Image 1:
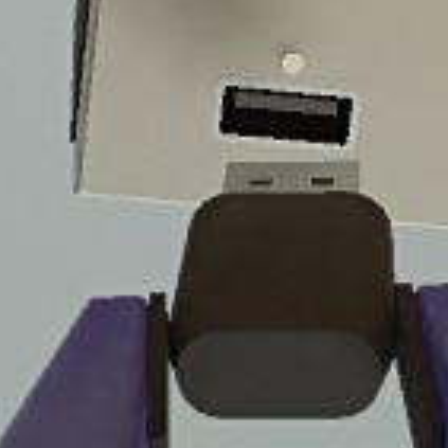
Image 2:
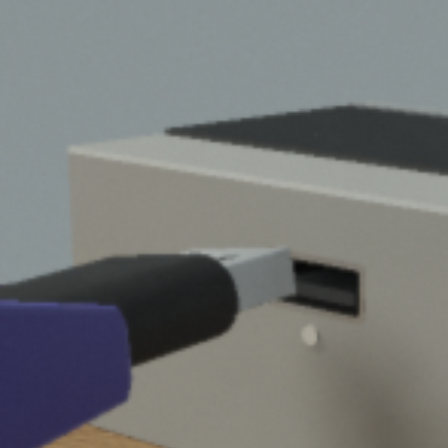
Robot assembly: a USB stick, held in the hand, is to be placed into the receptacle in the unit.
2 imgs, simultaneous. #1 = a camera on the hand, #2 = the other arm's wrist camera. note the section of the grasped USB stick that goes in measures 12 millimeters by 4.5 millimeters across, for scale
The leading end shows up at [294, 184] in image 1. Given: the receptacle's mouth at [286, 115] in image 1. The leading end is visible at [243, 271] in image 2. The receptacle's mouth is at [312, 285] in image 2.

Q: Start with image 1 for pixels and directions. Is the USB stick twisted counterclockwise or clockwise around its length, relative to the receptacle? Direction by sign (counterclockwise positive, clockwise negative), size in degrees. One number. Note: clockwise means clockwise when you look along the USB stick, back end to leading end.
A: 9
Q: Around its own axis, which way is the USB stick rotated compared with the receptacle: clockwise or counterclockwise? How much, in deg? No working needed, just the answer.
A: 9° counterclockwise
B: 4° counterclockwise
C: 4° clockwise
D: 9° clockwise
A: A
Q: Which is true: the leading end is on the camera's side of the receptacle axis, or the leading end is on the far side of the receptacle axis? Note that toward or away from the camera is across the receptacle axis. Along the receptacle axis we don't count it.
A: Far side
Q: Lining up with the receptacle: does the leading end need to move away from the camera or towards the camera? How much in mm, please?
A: Towards, 2.8 mm
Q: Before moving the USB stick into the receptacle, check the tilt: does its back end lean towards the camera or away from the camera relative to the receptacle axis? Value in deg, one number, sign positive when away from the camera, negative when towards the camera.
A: -3
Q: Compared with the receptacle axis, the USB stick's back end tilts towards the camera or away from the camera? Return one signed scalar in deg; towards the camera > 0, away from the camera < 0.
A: 3
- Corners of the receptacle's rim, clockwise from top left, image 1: [224, 85], [353, 97], [347, 145], [218, 133]
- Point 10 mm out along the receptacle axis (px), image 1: [295, 152]
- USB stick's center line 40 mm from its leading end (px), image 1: [278, 374]
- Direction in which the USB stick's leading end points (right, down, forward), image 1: [0.07, -0.13, 0.99]
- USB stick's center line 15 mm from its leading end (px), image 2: [145, 301]
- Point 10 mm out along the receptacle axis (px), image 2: [246, 301]
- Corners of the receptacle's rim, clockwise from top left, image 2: [267, 253], [360, 271], [359, 318], [267, 298]
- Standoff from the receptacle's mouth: 10.2 mm
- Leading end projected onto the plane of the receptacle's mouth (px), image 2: [311, 256]
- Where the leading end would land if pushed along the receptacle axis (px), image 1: [284, 145]
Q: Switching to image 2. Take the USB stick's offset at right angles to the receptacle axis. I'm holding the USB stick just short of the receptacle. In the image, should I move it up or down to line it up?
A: down
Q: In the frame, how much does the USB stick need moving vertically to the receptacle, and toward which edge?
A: 2.9 mm, toward the bottom edge
